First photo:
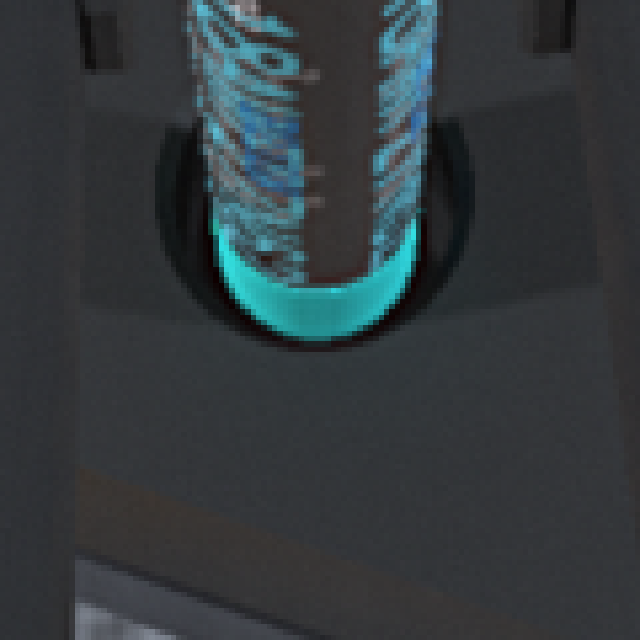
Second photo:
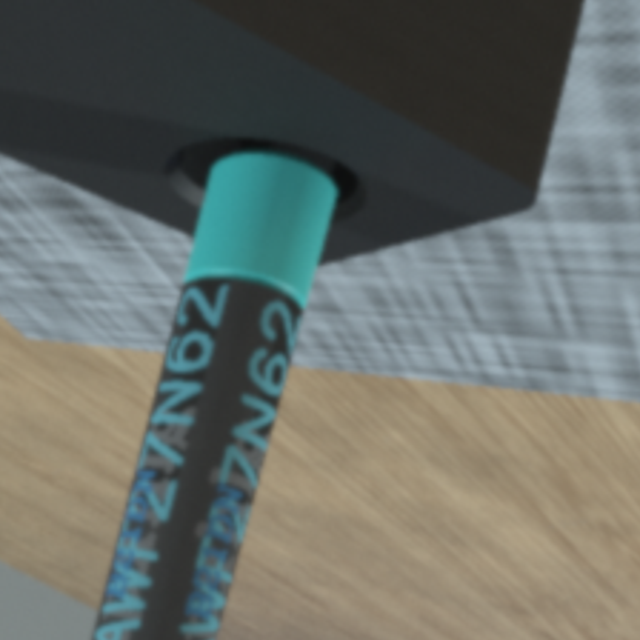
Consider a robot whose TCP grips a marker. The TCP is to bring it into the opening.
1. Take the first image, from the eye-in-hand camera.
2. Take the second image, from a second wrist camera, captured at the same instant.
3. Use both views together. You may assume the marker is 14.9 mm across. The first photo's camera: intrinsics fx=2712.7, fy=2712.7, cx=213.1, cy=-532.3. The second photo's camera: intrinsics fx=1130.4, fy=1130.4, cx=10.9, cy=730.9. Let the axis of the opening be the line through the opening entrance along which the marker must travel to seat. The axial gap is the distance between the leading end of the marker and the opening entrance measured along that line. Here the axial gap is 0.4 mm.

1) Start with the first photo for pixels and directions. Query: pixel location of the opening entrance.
(313, 187)
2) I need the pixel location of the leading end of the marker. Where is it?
(316, 242)
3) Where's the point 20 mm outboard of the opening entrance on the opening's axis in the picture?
(301, 108)
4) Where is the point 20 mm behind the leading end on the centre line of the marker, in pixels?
(314, 164)
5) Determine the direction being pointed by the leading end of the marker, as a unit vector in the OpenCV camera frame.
[0.04, 0.52, 0.86]
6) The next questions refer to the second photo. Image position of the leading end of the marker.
(275, 176)
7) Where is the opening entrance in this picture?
(264, 185)
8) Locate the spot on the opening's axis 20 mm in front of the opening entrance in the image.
(227, 349)
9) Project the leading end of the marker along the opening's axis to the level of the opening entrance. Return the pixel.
(276, 172)
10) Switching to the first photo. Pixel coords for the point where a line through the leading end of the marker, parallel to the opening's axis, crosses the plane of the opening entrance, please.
(316, 243)
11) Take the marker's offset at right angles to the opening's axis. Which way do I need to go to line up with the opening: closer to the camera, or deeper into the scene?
Deeper into the scene.
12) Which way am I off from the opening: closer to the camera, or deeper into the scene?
Closer to the camera.
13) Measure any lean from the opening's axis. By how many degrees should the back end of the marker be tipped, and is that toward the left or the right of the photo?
2°, toward the left.
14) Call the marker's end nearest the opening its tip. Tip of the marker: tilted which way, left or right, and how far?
2° to the left
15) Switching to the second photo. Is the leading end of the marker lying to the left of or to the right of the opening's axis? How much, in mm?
1.1 mm right
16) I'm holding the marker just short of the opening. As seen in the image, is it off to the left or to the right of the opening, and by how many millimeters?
To the right, 1.1 mm
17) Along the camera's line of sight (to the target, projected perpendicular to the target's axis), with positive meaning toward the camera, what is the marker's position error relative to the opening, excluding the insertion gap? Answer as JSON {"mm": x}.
{"mm": 4.2}
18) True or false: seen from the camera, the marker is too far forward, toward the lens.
True
